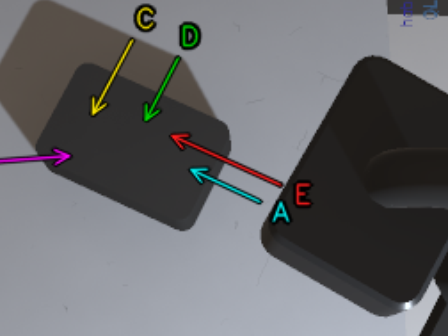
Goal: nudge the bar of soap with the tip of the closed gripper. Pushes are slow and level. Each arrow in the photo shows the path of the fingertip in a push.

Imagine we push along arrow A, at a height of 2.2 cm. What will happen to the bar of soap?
It slides along with almost no turn.
